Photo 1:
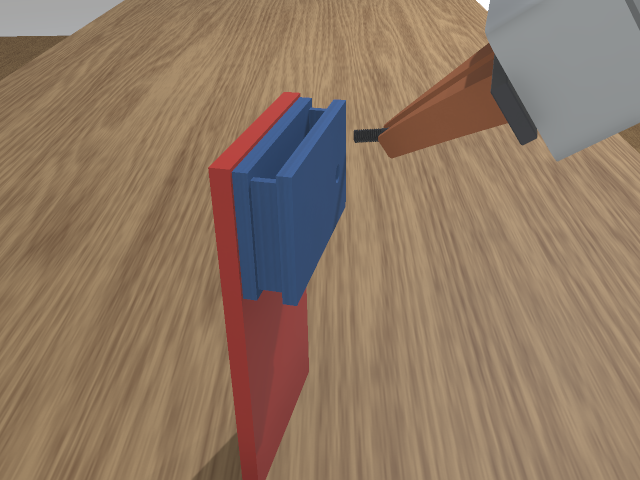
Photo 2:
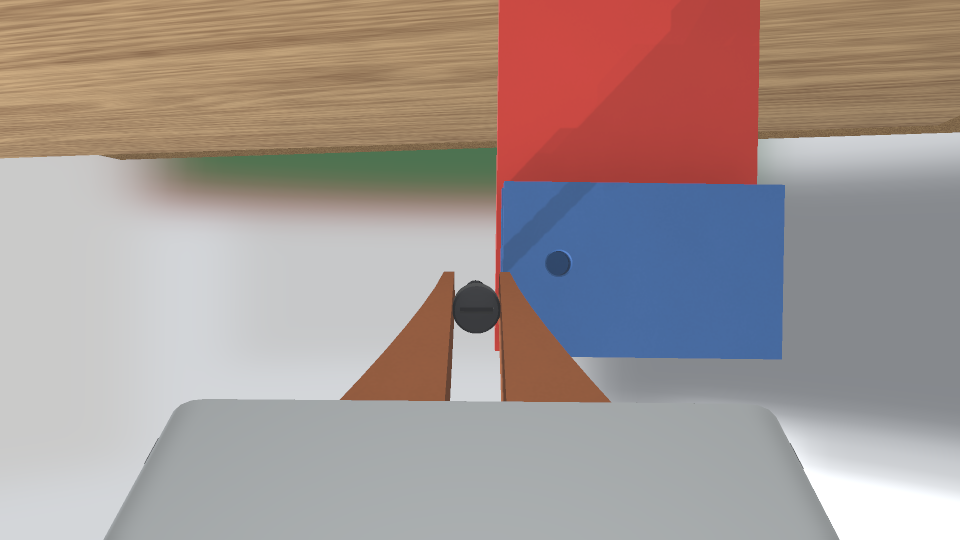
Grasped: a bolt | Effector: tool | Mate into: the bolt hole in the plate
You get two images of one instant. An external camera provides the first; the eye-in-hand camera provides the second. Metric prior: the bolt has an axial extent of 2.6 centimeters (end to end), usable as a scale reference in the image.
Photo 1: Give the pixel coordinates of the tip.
(354,136)
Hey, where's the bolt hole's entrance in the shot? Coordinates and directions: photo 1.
(337,173)
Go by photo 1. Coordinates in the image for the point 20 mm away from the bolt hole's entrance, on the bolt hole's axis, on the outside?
(385,177)
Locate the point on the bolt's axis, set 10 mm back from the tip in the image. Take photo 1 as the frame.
(377,135)
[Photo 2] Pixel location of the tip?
(475,290)
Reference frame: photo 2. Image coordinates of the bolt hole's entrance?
(558,263)
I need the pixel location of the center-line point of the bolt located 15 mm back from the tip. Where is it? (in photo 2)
(476,301)
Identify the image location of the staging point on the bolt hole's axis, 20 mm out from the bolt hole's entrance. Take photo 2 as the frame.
(569,263)
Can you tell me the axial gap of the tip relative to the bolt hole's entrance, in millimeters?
2.2
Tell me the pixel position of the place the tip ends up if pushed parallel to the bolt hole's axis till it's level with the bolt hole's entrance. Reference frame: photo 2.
(475,290)
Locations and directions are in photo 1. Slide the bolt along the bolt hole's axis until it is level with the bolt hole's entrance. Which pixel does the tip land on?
(349,135)
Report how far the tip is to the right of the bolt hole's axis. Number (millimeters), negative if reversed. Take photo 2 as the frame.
-23.3
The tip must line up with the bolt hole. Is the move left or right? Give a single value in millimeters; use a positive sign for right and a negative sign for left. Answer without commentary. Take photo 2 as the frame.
23.3
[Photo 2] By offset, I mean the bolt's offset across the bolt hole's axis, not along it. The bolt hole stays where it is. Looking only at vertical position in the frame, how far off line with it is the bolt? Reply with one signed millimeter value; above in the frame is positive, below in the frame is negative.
-7.5 mm
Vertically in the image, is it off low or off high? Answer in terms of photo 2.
Low
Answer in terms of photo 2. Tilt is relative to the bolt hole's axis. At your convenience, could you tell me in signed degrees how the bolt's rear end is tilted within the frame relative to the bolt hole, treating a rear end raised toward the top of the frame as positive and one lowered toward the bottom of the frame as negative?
-7.9°
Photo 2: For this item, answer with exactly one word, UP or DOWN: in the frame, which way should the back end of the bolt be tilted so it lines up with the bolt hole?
UP
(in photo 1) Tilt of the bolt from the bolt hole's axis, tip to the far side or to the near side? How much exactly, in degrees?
3.8° to the far side
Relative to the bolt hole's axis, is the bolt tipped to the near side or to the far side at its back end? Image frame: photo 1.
near side
